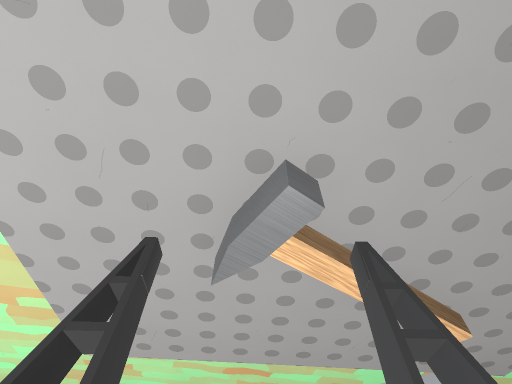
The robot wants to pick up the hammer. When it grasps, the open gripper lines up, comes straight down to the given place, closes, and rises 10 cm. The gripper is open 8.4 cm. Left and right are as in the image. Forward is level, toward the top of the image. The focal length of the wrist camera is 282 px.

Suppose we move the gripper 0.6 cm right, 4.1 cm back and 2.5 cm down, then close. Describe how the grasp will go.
A finger hits the hammer on the way in.
